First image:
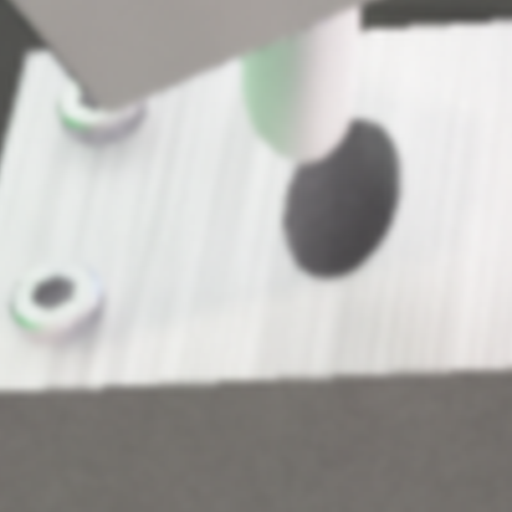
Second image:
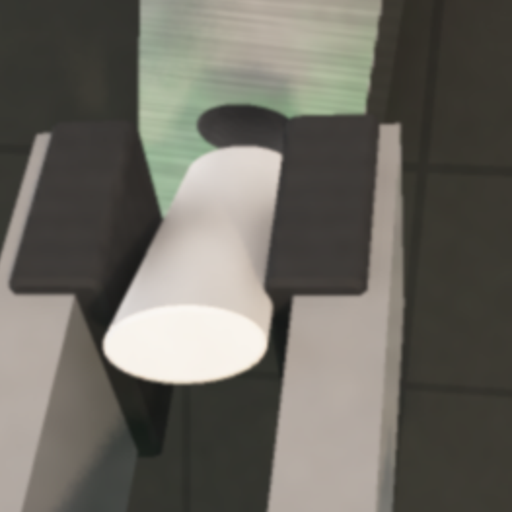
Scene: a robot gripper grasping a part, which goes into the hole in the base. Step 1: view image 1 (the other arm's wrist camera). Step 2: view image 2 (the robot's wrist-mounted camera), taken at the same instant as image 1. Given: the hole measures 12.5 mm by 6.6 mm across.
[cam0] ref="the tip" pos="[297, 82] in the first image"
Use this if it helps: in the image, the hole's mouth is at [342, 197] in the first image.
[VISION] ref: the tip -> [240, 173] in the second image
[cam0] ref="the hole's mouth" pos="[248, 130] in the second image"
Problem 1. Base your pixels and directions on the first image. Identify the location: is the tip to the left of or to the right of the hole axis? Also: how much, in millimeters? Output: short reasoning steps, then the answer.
Tip at [297, 82], hole at [342, 197]
Gap along the axis ≈ 9.3 mm
Pushed straight in, it lands at [331, 204]
Its miss has a component of 13.0 px to the left
Scale that way ≈ 18.35 px/mm
Offset = 13.0 / 18.35 = 0.7 mm
Answer: 0.7 mm left
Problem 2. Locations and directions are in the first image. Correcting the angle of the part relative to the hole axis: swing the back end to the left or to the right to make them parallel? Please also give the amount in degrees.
12° left
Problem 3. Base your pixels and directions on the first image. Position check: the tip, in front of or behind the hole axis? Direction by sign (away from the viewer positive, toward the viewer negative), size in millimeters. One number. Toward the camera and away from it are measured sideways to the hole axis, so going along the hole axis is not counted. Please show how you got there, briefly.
The first image: tip at [297, 82], hole at [342, 197]
The second image: tip at [240, 173], hole at [248, 130]
Let g be the gap along the axis, d the offset away from the first image's camera, and s the offset to the right in the first image
s ≈ -0.7 mm
In the first image it looks 6.5 mm out along the axis: 0.73 g + 0.69 d = 6.5
In the second image it looks 0.6 mm across the axis (right is positive): -0.86 d - 0.51 s = 0.6
Solving: g = 9.2 mm, d = -0.3 mm
Answer: -0.3
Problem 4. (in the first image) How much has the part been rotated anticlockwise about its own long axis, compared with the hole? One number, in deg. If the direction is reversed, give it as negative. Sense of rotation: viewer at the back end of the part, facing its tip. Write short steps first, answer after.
Across its tip, its midline runs from [240, 82] to [353, 81]
Matched to the hole, that would run from [241, 76] to [353, 88]
So it's rolled about 9° anticlockwise
Answer: 9
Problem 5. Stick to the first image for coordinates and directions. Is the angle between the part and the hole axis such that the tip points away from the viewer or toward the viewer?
Away
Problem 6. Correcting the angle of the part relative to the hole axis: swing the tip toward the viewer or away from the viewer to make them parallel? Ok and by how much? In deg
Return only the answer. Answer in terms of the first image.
7° toward
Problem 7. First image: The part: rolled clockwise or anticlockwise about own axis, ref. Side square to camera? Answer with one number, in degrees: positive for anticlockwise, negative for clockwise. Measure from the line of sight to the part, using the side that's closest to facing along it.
4
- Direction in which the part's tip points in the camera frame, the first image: [-0.04, 0.69, 0.73]
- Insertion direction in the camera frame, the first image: [0.20, 0.73, 0.66]
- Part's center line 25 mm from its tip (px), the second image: [218, 240]
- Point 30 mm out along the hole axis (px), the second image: [203, 267]
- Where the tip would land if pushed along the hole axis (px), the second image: [252, 136]
